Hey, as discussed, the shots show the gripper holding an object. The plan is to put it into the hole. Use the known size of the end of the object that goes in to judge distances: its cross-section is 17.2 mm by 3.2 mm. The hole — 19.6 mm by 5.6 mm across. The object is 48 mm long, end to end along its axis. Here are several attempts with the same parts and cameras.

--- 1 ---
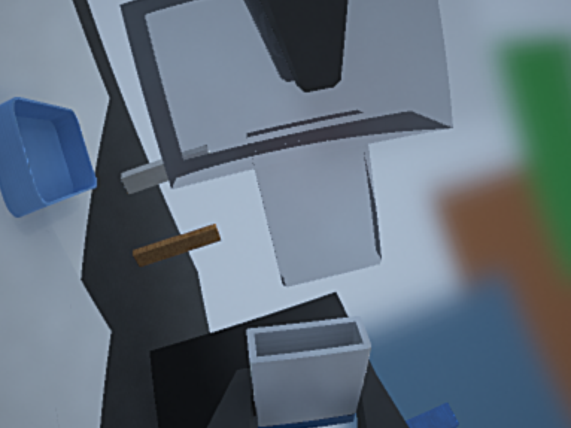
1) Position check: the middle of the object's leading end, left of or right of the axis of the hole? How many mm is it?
right, 3.3 mm
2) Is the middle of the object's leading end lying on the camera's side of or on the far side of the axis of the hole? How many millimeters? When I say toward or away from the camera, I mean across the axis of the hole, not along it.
far side, 4.2 mm

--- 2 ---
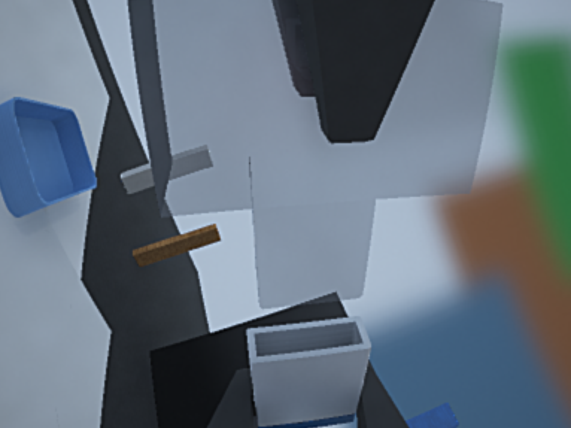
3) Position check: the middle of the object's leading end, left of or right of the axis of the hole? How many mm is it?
0.0 mm
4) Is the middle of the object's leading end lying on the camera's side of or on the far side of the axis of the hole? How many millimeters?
0.0 mm

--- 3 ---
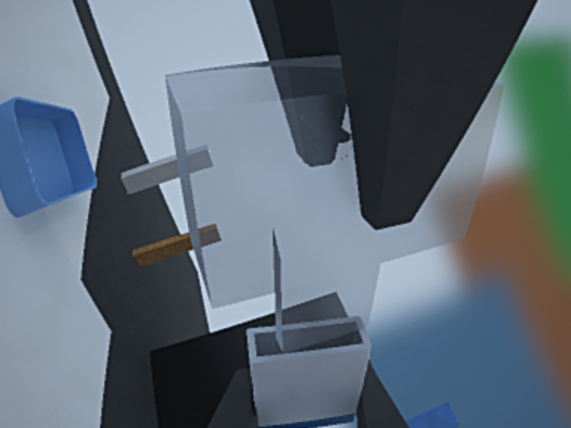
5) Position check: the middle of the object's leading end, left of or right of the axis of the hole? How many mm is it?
right, 2.6 mm
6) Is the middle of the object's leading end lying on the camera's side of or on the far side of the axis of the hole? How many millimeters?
far side, 1.0 mm

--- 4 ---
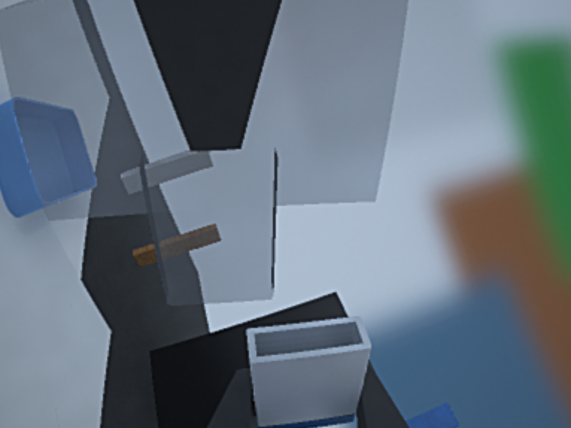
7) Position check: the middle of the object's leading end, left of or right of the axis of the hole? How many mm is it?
left, 14.8 mm
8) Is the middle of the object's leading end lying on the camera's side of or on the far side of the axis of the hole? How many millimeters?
camera's side, 0.1 mm

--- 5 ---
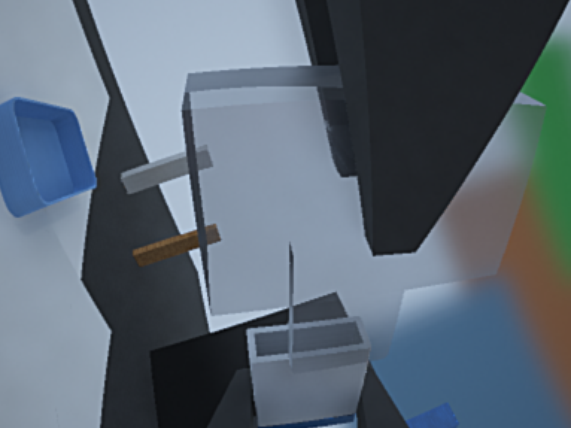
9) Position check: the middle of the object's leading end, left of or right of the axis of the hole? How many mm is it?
right, 5.7 mm
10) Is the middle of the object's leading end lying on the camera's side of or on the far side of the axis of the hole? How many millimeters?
camera's side, 4.5 mm

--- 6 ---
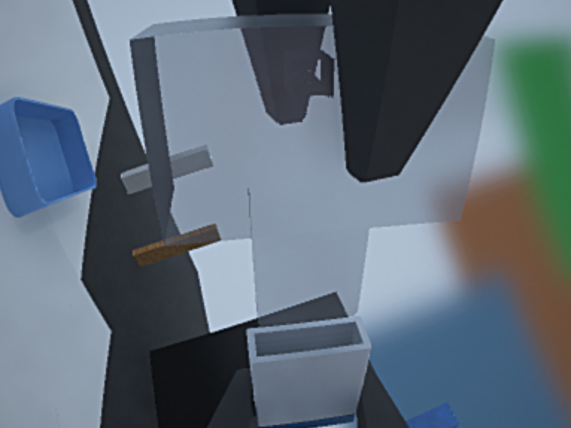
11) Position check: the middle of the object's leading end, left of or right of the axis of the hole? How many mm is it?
left, 0.4 mm
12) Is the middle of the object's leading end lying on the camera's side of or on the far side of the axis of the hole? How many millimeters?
far side, 0.1 mm

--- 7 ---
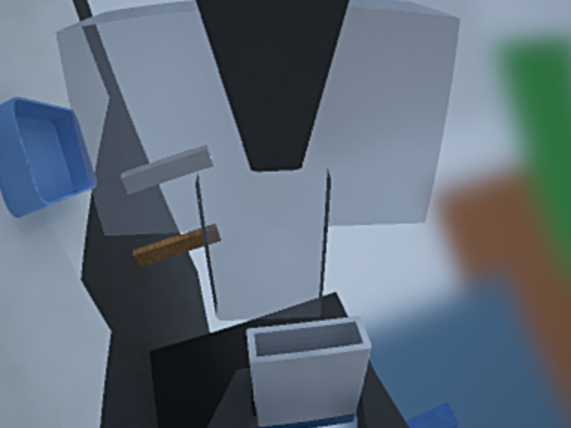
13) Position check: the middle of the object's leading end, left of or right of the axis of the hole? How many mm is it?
left, 6.9 mm
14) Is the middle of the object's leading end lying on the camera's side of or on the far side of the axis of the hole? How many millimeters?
camera's side, 1.5 mm

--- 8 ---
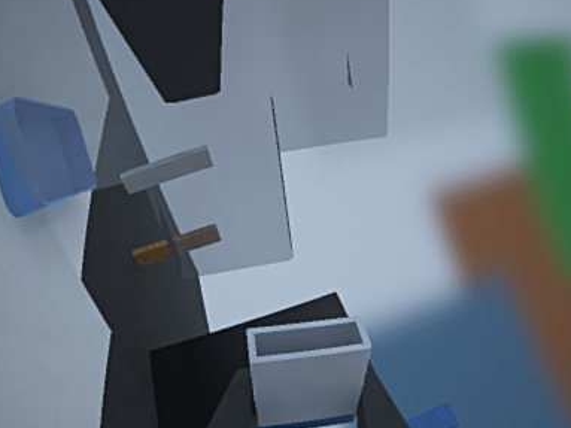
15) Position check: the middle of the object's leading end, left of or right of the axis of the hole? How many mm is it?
left, 11.5 mm
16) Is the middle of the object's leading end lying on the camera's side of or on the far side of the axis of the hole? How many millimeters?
camera's side, 0.4 mm
